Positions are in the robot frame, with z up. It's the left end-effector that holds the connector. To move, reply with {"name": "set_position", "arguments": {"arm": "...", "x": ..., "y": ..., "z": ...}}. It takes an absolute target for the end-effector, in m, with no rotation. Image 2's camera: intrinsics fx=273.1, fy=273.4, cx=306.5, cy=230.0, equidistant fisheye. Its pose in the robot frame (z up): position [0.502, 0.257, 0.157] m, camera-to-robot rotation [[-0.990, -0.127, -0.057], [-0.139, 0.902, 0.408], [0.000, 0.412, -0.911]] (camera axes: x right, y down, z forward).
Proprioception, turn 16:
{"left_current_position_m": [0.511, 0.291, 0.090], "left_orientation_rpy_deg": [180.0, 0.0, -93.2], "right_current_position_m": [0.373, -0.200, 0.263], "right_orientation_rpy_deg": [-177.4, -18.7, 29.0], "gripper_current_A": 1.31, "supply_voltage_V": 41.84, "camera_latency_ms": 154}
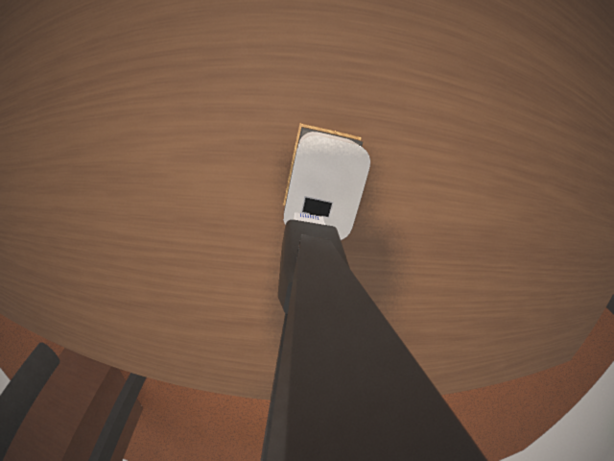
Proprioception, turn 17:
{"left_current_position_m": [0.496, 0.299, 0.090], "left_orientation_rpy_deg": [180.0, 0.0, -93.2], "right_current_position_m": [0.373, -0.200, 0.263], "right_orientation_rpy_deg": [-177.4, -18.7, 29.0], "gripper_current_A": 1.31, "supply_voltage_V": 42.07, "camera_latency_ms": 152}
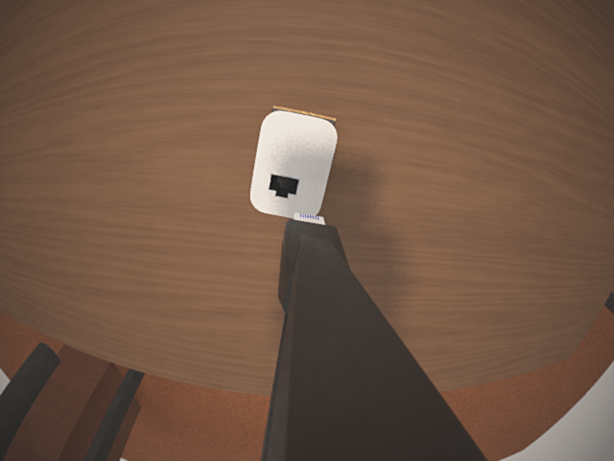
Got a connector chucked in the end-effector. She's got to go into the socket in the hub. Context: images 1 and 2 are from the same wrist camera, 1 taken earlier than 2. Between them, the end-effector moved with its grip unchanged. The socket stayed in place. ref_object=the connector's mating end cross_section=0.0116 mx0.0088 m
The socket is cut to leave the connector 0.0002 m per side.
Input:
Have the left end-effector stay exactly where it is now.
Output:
{"name": "set_position", "arguments": {"arm": "left", "x": 0.496, "y": 0.299, "z": 0.090}}
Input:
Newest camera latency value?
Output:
152 ms
